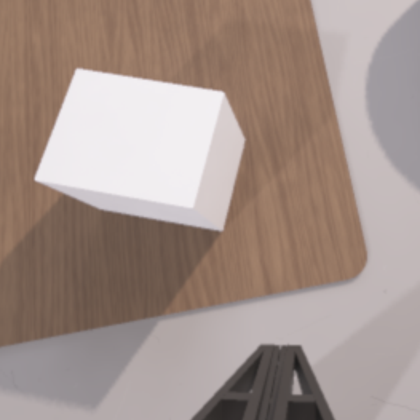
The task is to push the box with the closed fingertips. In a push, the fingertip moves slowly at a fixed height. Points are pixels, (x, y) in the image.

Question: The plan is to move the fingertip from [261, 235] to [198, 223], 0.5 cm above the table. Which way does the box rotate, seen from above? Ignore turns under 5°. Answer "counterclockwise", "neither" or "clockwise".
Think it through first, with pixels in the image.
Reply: In the image, it goes mostly left.
The center of mass is at [155, 156]. Projected to the push's height, it's at [171, 171].
The push's line passes below the center of mass.
Pushing left, below the center of mass, turns it clockwise.
Answer: clockwise
